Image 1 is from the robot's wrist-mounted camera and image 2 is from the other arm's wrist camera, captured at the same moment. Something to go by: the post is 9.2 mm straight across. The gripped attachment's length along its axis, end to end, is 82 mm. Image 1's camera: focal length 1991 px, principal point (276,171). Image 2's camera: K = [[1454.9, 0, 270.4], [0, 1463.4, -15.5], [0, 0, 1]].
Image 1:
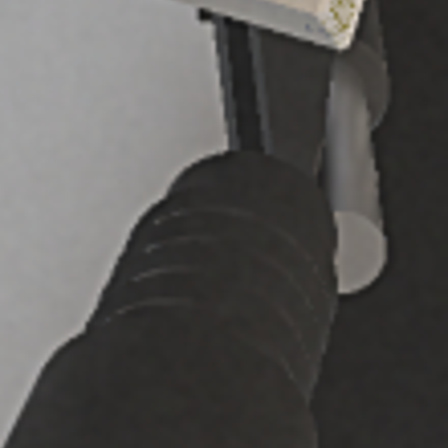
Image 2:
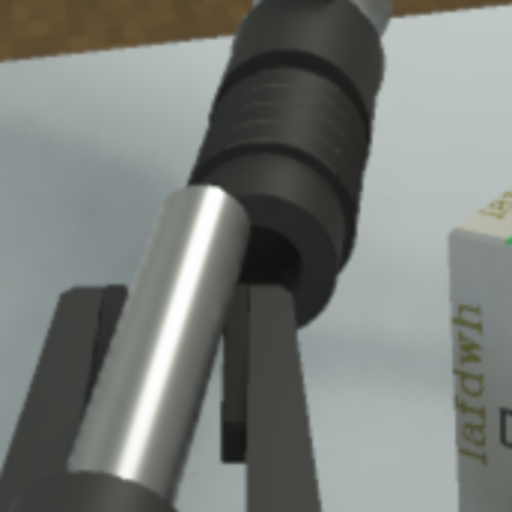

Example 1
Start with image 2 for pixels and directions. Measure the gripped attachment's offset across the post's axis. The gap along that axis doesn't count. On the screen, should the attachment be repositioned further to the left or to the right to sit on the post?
It should be repositioned further to the left.
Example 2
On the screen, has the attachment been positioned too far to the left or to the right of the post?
It has been positioned too far to the right.
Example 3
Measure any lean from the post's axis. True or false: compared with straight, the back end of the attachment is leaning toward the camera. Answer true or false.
false
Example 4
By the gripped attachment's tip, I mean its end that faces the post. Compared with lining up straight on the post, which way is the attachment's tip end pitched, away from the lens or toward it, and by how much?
Toward the lens, 11°
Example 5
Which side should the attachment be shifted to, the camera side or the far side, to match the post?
The camera side, 7.9 mm.
